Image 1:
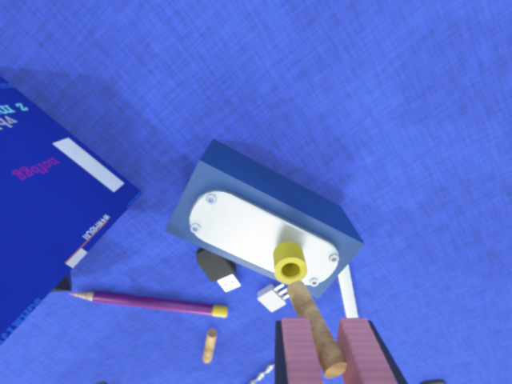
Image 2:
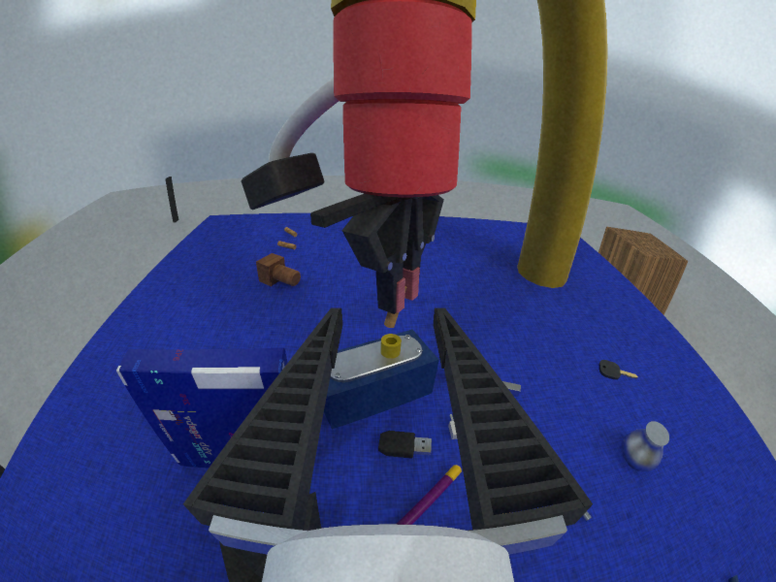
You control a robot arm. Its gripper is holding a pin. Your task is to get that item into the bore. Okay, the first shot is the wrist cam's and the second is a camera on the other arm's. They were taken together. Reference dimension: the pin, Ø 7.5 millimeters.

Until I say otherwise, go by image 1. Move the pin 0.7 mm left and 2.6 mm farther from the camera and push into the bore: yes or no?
No. Swing the pin's back end 14 degrees left and 8 degrees closer to the camera, pivoting on its leading end. Then make that move, and guide it straight in.
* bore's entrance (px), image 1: [290, 271]
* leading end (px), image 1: [295, 287]
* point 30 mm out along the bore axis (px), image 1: [302, 334]
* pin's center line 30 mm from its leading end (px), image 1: [336, 370]
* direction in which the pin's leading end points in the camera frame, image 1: [-0.26, -0.46, 0.85]
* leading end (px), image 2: [389, 325]
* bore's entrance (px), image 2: [391, 340]
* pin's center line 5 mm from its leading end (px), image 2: [391, 319]
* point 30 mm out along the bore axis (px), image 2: [393, 305]
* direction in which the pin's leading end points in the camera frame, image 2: [-0.26, 0.89, 0.37]
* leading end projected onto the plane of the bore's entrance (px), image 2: [388, 338]
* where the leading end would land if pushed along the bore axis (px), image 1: [291, 266]
